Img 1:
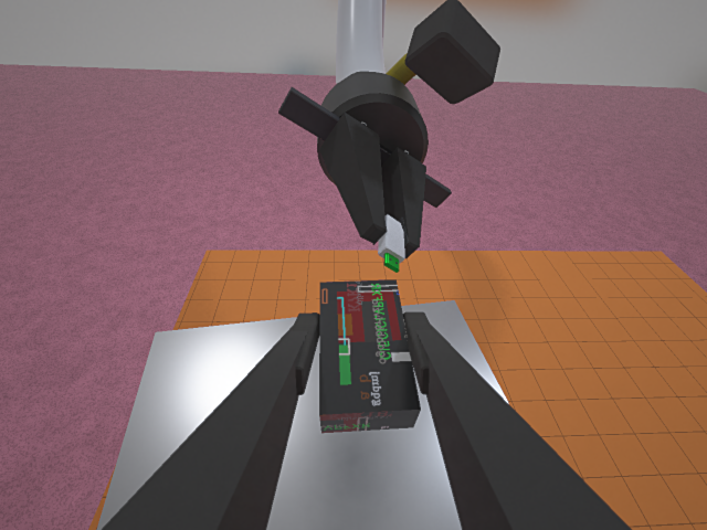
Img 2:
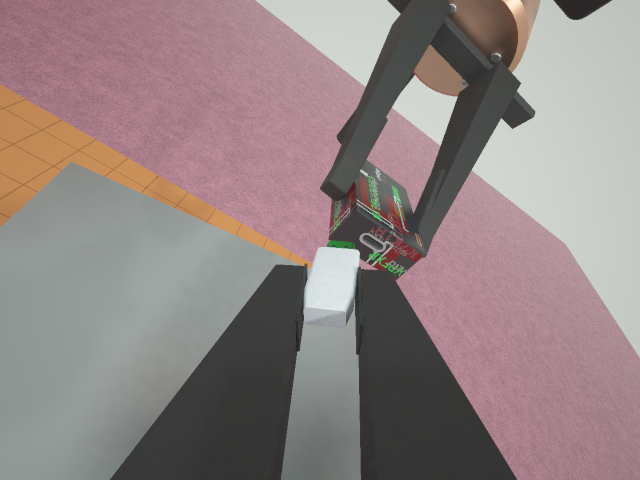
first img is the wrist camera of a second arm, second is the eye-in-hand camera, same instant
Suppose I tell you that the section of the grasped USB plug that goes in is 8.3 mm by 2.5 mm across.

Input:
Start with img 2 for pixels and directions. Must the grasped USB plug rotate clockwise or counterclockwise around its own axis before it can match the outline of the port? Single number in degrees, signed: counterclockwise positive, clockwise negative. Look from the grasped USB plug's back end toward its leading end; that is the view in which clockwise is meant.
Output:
-36
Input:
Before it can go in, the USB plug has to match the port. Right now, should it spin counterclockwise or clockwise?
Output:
clockwise
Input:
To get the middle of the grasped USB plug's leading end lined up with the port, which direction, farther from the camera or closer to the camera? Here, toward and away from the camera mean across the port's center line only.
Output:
Farther
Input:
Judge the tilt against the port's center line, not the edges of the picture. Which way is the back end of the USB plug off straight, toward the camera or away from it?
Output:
Toward the camera, by 4°.
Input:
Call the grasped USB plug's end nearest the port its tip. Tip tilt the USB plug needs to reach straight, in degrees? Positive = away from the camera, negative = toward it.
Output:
-4°
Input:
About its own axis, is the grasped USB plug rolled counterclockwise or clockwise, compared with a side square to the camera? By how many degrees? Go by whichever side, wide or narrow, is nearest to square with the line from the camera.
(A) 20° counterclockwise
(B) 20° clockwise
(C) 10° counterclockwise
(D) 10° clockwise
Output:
C
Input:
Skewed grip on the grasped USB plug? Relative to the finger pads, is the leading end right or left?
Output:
Right
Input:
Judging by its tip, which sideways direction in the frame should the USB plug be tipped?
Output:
Left
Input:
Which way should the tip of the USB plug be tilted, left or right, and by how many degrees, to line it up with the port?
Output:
Left, 6 degrees
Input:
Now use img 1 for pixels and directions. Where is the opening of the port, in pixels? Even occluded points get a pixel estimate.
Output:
(364, 290)
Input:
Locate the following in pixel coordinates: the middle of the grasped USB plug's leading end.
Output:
(391, 268)
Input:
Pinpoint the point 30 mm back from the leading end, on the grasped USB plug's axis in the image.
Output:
(391, 224)
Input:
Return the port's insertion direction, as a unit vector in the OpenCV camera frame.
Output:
[0.07, 0.73, -0.69]
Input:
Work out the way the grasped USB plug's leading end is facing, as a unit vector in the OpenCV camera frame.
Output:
[-0.06, 0.72, -0.69]
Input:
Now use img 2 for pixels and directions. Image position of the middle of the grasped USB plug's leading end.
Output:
(341, 244)
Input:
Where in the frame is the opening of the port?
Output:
(372, 242)
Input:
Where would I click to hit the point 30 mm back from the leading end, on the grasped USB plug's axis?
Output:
(326, 311)
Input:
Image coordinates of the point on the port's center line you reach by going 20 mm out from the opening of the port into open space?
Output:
(376, 281)
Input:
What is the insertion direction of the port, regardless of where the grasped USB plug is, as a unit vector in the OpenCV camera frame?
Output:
[0.04, -0.58, 0.82]
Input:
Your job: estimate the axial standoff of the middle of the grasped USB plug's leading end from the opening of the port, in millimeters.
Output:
12.3 mm
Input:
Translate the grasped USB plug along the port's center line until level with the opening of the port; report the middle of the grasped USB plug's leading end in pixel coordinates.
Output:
(341, 222)
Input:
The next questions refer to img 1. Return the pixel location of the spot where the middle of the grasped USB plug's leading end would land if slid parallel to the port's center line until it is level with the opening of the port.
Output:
(395, 289)
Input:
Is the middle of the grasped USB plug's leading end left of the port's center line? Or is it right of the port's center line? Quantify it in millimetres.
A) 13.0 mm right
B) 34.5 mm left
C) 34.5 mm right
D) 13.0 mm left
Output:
A
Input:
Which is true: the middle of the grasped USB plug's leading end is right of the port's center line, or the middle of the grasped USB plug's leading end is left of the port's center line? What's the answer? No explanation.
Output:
Right
